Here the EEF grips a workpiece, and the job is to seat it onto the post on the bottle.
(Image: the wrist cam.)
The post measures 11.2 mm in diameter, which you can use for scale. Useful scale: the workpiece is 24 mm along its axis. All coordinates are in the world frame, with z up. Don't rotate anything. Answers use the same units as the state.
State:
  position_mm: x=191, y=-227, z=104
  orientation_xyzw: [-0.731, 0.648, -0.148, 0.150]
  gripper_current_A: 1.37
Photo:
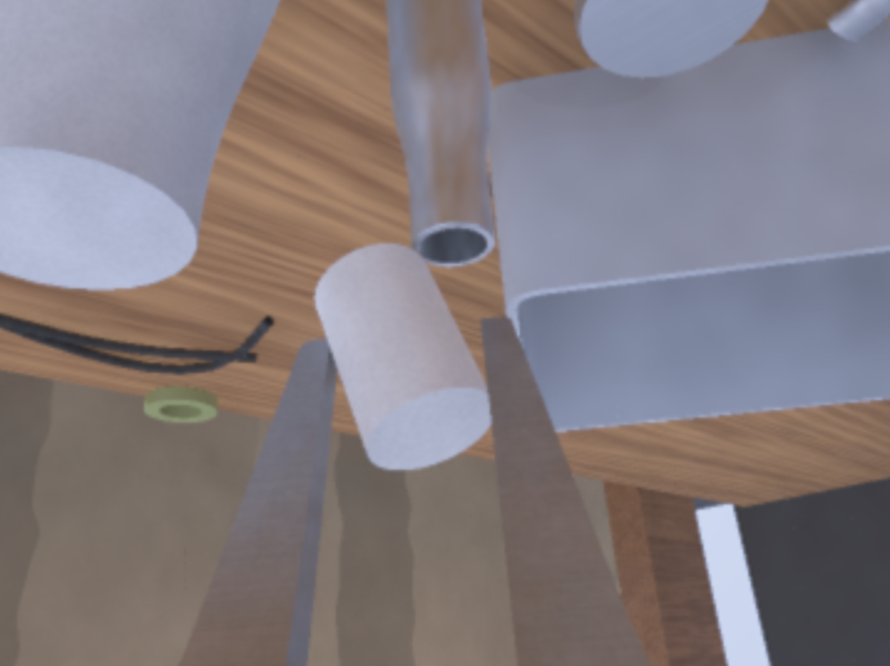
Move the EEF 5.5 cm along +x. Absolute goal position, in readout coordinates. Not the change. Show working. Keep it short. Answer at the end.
Now at x=191, y=-227, z=104
Move by x=55, y=0, z=0
x: 191 + 55 = 246
y: -227 + 0 = -227
z: 104 + 0 = 104
=> x=246, y=-227, z=104
